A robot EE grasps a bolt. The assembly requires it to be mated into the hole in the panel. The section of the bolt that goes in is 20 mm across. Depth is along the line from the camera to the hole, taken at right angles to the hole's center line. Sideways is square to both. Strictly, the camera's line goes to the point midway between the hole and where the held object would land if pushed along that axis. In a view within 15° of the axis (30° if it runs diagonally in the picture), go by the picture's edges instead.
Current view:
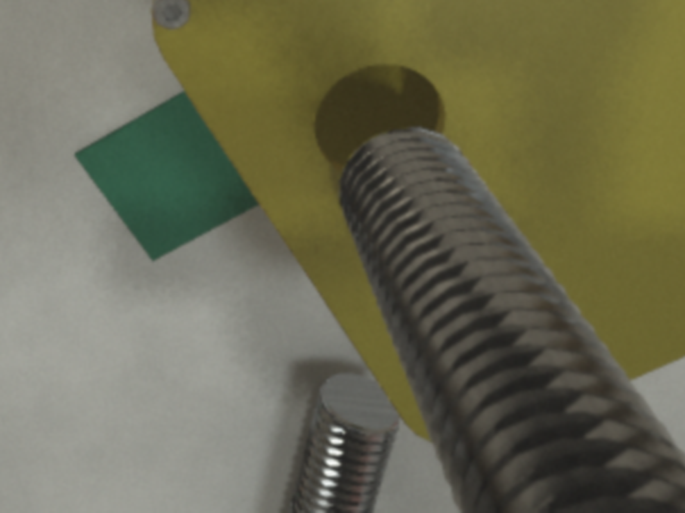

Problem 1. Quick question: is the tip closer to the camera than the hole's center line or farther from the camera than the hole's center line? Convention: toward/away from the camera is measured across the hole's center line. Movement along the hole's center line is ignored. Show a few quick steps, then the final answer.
Tip at [403, 186], hole at [379, 123]
Gap along the axis ≈ 12.8 mm
Pushed straight in, it lands at [379, 143]
Its miss has a component of 18.3 px farther from the camera
Scale that way ≈ 5.47 px/mm
Offset = 18.3 / 5.47 = 3.3 mm
=> farther
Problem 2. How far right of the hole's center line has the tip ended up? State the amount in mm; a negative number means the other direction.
-1.6
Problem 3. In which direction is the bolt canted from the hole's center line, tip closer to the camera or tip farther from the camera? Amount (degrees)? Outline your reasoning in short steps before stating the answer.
If it were straight, the bolt would be seen about 36° from end-on
It's seen about 30° from end-on
Its back end leans 36 - 30 = 6° closer to the camera, so its tip points farther from the camera
=> farther, 6°
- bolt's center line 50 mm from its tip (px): [532, 419]
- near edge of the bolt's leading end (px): [375, 137]
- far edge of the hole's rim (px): [407, 172]
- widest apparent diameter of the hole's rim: 132 px
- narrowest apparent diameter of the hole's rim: 113 px
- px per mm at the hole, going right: 6.4
